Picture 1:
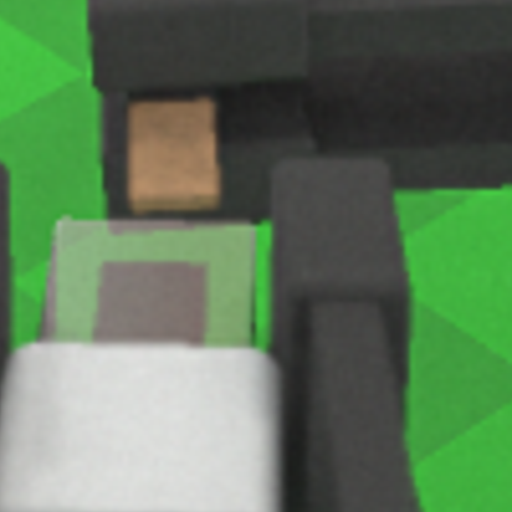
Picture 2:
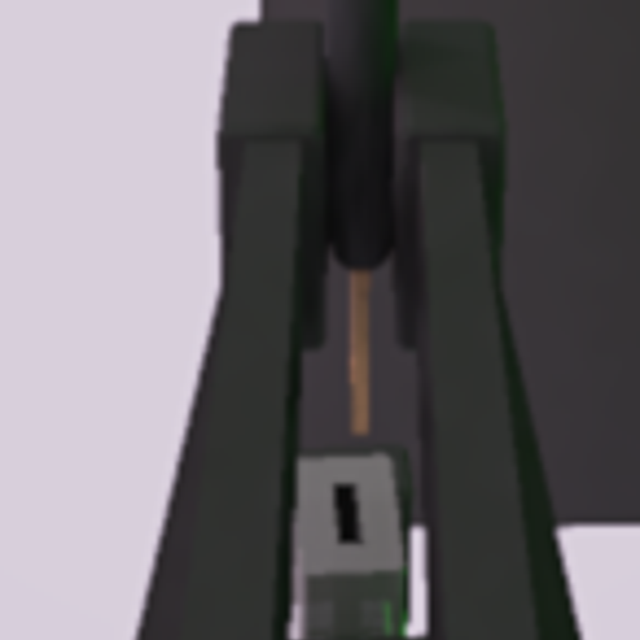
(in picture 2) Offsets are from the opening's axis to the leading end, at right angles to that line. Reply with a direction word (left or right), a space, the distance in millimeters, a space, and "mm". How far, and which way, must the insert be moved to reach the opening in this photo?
left 0.9 mm
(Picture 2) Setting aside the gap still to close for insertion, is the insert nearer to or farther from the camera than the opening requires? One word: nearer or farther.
nearer
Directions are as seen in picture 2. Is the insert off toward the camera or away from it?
toward
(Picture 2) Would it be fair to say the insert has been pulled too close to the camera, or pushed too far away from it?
pulled
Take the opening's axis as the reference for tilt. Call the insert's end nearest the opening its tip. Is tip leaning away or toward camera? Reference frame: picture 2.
toward
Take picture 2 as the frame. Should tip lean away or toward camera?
away
